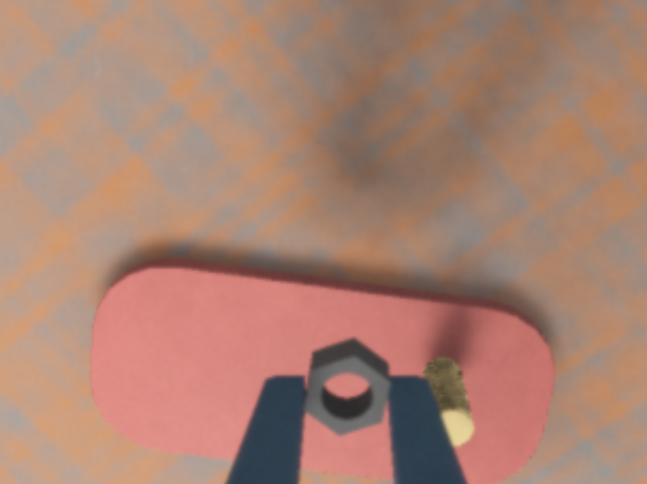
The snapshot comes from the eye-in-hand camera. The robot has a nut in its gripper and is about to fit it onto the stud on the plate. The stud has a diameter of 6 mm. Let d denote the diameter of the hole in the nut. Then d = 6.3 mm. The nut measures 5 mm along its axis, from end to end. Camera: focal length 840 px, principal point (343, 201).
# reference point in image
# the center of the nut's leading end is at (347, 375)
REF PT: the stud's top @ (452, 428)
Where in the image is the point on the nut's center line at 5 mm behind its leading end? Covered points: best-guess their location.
(347, 396)
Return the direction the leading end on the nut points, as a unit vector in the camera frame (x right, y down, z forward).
[0.00, -0.31, 0.95]
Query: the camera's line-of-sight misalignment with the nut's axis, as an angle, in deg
29.8 degrees
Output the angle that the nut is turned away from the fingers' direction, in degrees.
0.0 degrees
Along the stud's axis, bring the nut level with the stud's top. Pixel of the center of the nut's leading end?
(347, 356)
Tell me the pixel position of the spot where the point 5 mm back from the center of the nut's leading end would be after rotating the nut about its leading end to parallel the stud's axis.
(346, 396)
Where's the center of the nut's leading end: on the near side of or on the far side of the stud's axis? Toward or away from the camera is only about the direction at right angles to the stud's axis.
Near side
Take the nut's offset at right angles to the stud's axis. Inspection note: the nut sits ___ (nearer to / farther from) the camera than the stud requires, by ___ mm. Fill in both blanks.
Nearer to, 12.1 mm
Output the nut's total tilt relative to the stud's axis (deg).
0.7 degrees
